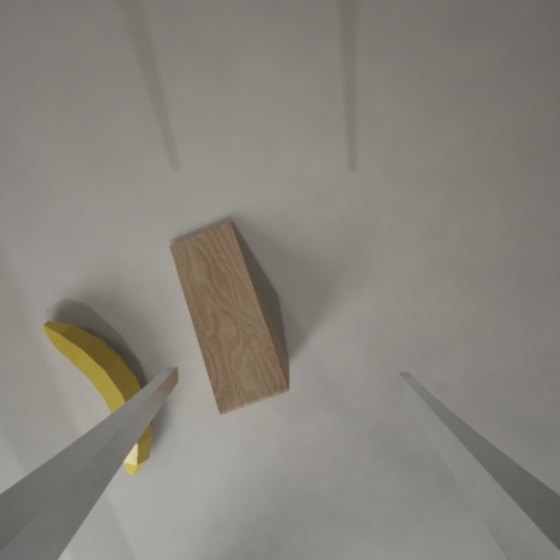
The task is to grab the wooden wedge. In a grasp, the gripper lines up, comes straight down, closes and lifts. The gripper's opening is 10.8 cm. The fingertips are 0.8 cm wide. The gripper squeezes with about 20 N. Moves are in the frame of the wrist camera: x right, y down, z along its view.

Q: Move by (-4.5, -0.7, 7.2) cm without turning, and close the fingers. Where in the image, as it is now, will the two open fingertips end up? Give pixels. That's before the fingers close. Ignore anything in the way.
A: (148, 334) and (296, 337)

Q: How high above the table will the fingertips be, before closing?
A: 1.5 cm

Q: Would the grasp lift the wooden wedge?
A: Yes

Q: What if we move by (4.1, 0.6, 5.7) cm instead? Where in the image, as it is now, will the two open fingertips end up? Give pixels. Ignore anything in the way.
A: (265, 357) and (424, 360)

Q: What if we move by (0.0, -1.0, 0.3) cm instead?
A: (180, 352) and (393, 356)

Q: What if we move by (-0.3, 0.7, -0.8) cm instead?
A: (166, 393) and (395, 398)

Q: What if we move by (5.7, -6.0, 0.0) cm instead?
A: (292, 252) and (513, 255)

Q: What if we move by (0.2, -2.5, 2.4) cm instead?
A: (195, 318) and (384, 321)

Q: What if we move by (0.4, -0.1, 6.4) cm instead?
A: (213, 345) and (367, 347)

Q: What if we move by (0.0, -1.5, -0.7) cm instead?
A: (173, 346) and (402, 351)
